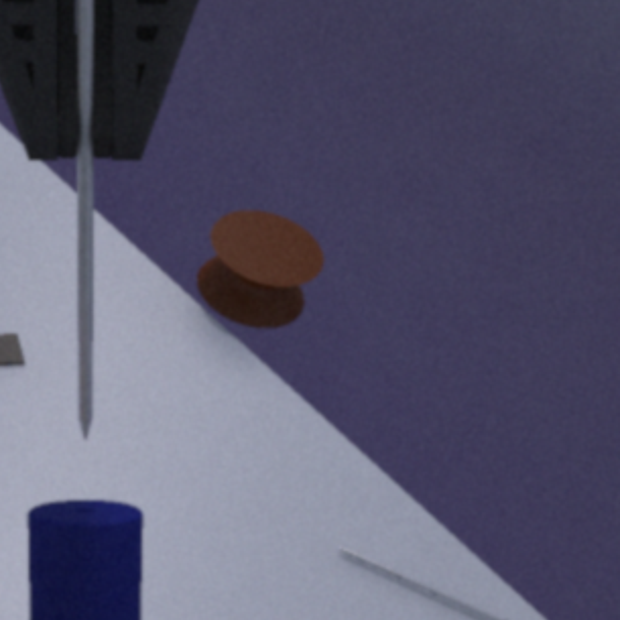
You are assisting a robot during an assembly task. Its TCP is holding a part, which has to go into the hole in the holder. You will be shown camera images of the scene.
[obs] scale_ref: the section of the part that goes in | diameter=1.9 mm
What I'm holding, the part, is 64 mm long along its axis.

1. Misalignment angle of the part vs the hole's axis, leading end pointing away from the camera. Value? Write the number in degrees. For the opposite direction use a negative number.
0
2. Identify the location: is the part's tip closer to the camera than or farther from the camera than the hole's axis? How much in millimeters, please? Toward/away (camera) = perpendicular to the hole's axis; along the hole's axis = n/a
0.0 mm
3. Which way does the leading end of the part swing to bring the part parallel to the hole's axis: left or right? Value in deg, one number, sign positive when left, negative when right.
0
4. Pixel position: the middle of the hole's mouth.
(85, 510)
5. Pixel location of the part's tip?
(85, 439)
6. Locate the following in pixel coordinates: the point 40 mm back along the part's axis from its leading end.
(85, 95)
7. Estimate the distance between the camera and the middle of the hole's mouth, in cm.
11.1 cm
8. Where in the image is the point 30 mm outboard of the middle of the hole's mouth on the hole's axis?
(85, 270)
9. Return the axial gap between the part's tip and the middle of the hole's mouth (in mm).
9.3 mm
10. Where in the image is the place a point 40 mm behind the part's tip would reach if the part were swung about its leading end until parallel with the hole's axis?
(85, 95)
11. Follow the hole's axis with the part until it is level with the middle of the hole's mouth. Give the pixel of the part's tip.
(85, 510)
